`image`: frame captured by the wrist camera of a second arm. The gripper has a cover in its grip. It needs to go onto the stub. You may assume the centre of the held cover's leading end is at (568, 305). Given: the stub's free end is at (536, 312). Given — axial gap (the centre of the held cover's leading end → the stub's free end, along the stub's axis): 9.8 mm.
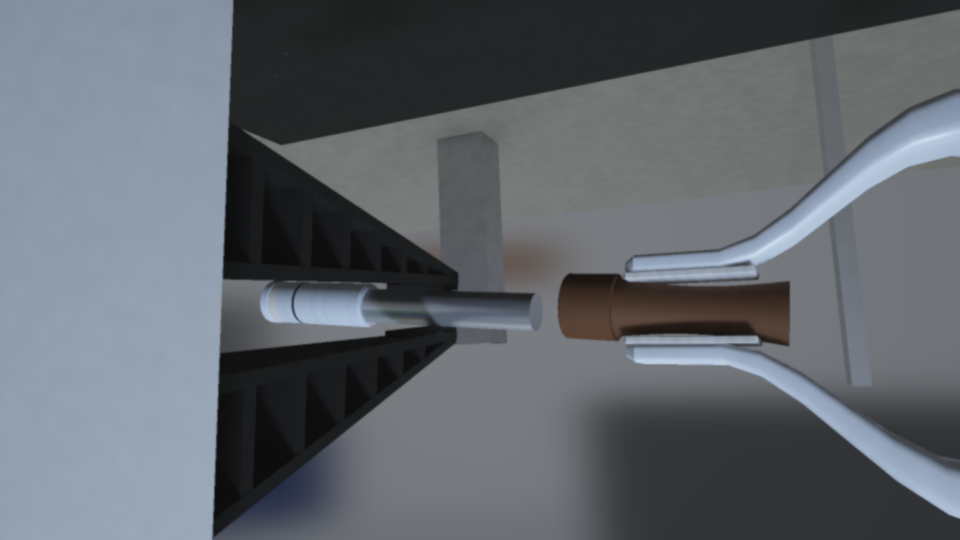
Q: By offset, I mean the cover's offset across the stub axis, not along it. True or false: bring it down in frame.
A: True
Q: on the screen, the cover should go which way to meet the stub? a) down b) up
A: a
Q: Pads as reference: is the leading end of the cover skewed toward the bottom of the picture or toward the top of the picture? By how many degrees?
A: Up, 3°
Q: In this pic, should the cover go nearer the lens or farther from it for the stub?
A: Farther
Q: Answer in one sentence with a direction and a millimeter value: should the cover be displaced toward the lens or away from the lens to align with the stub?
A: It should be displaced 7 mm away from the lens.
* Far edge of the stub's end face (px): (542, 312)
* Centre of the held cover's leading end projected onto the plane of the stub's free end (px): (525, 304)
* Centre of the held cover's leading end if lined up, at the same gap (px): (577, 313)
